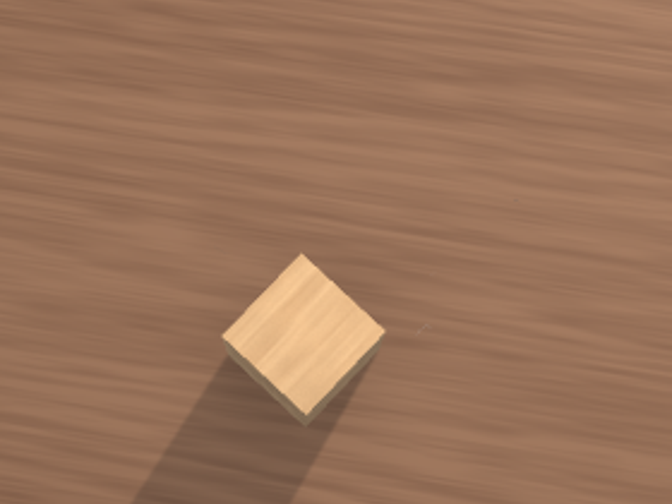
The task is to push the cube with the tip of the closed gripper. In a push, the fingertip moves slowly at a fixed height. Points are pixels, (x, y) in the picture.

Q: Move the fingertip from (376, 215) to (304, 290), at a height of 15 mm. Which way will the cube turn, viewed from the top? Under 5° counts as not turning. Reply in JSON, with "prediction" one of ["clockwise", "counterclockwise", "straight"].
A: {"prediction": "counterclockwise"}
